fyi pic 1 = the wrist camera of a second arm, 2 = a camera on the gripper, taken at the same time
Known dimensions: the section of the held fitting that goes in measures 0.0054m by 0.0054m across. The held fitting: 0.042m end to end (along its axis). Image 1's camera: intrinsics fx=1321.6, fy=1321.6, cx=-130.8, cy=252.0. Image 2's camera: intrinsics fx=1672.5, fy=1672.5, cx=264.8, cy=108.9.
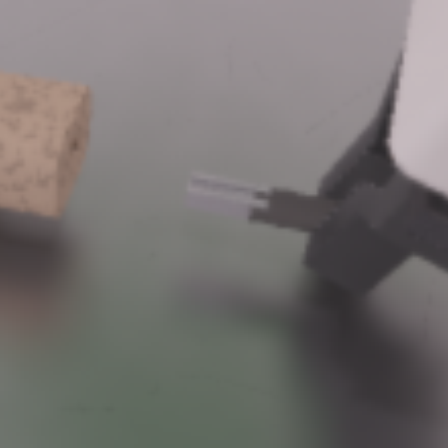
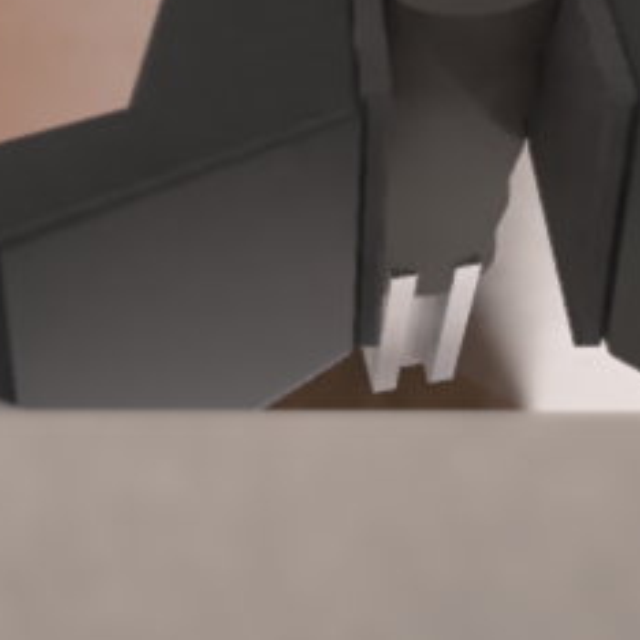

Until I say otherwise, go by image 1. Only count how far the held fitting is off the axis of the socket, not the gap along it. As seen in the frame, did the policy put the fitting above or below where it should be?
Below

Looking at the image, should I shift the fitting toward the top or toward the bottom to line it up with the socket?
Shift it toward the top of the image.

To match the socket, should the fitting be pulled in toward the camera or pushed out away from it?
Pulled in

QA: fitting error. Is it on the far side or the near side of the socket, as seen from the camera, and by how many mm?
Far side, 4.9 mm
